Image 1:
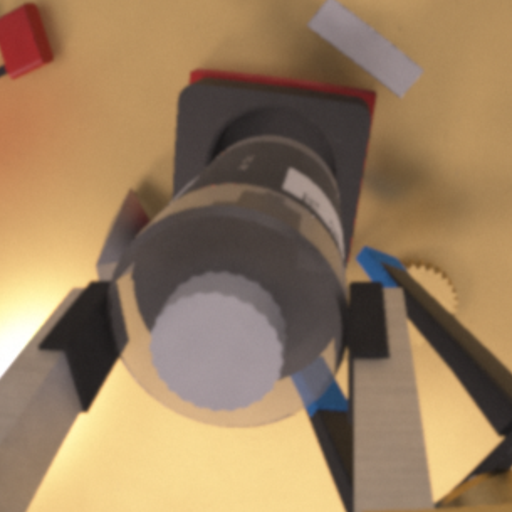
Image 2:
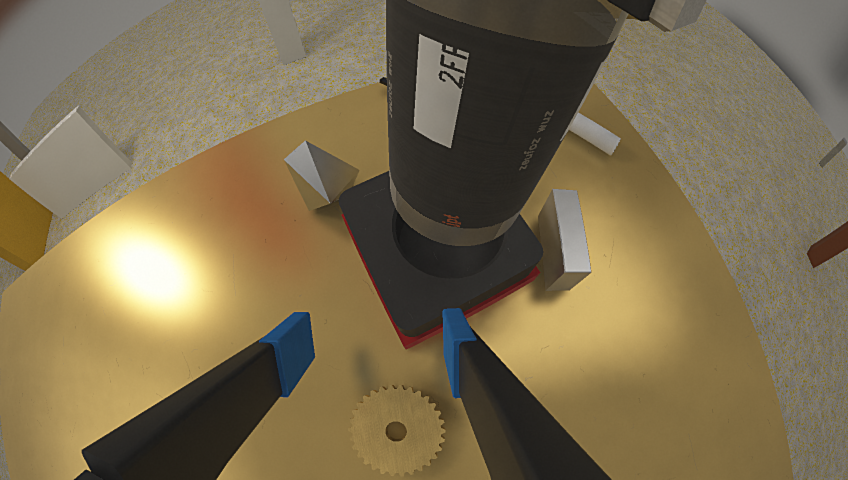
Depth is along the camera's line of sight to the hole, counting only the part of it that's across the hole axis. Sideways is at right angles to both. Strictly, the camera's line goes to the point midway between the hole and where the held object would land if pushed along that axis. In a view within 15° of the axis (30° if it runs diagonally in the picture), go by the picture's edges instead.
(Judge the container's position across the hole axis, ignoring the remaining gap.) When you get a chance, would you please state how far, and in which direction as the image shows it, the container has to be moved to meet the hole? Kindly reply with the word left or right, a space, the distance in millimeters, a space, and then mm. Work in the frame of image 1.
left 5.3 mm
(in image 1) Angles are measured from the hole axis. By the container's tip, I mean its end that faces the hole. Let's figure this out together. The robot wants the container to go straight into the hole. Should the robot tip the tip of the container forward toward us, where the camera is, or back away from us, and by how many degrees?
Forward toward us, 5 degrees.
